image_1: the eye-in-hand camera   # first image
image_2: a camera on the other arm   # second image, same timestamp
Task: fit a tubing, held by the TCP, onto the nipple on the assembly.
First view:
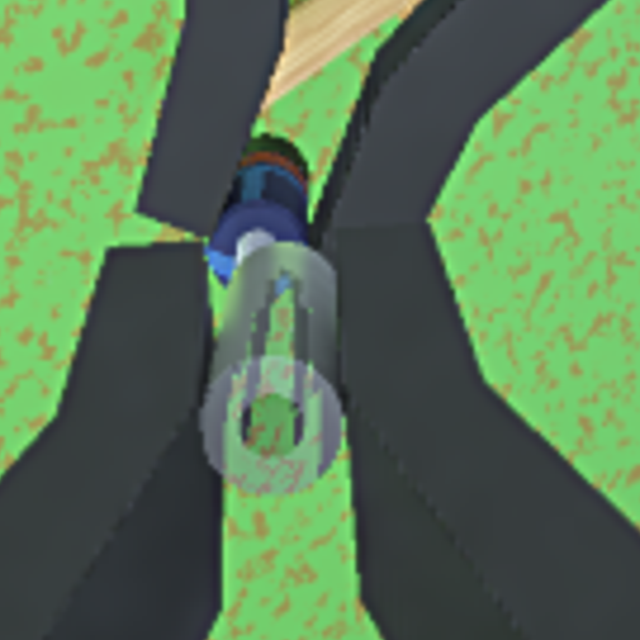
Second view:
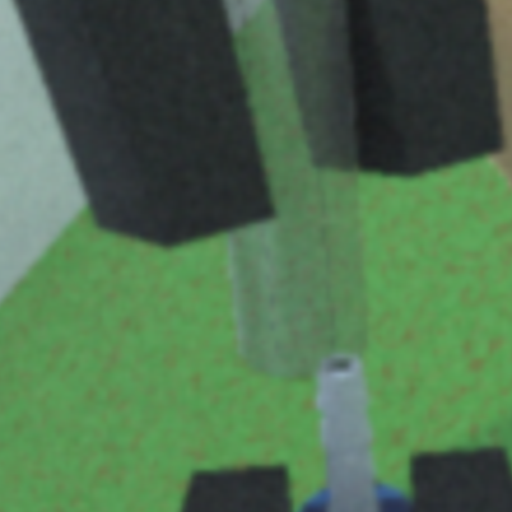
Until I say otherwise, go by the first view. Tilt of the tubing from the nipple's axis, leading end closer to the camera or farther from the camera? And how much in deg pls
0.4° farther
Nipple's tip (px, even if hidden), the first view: (253, 291)
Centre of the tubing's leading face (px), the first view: (283, 296)
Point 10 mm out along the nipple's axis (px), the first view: (250, 324)
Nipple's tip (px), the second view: (339, 365)
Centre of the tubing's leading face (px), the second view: (304, 345)
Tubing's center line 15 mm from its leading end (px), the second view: (288, 166)
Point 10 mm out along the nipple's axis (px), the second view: (328, 251)
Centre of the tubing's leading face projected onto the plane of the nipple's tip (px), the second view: (308, 377)
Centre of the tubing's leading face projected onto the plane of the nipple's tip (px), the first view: (284, 287)
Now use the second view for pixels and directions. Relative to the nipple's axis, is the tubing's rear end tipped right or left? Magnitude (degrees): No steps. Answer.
0.8° right
